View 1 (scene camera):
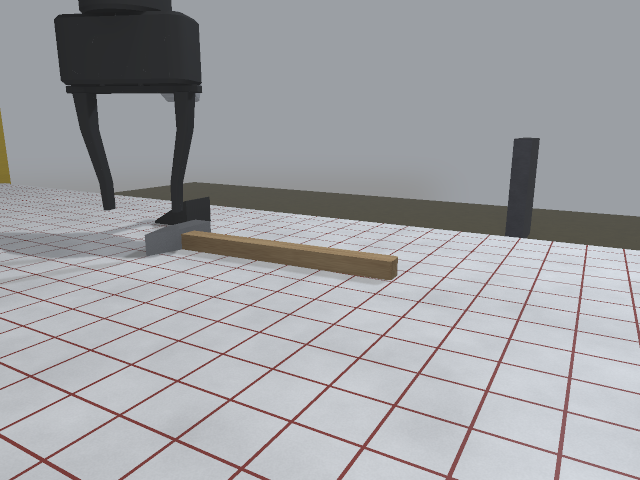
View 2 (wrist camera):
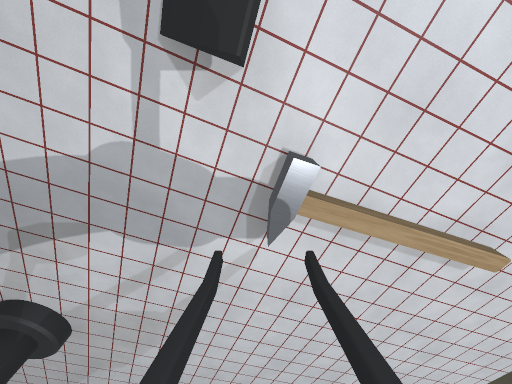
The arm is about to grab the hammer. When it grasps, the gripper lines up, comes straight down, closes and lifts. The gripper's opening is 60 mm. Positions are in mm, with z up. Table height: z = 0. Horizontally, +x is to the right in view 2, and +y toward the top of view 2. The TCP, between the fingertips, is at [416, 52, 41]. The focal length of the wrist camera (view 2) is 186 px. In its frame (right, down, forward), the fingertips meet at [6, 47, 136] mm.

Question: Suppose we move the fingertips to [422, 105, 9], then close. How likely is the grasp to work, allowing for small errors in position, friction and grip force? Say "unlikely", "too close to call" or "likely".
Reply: too close to call

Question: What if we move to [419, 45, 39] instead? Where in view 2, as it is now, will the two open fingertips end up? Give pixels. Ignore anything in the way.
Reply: [228, 262] and [308, 263]

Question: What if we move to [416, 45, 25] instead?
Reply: [227, 249] and [300, 249]

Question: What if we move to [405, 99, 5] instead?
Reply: [212, 178] and [287, 178]

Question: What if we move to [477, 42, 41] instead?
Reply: [305, 266] and [385, 267]
